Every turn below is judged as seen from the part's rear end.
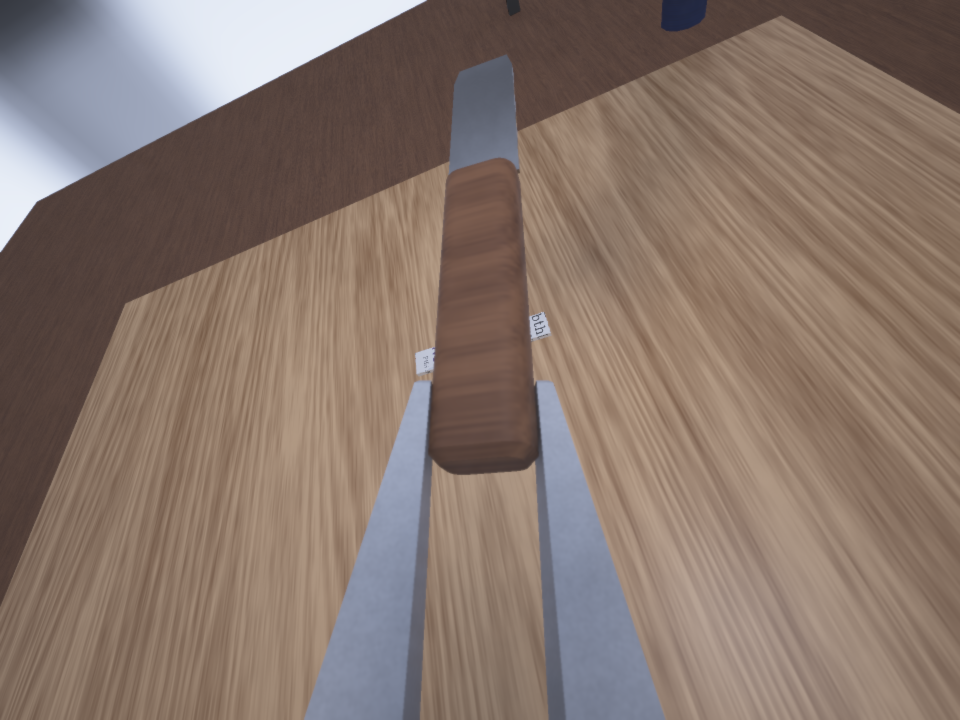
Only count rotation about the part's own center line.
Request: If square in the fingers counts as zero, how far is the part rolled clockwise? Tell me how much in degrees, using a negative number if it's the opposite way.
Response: -17
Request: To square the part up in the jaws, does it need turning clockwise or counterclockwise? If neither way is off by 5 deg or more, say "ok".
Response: Clockwise
